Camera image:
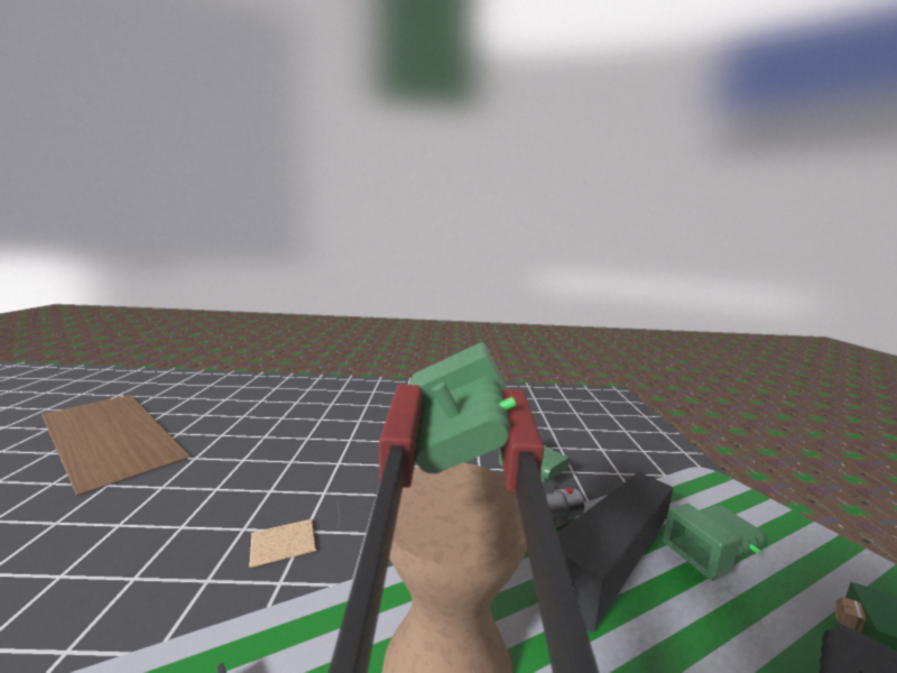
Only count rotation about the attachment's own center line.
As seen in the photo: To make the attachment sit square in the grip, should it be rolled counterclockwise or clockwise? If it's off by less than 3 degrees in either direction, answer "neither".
clockwise
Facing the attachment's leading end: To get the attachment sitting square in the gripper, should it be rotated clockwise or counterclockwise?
counterclockwise
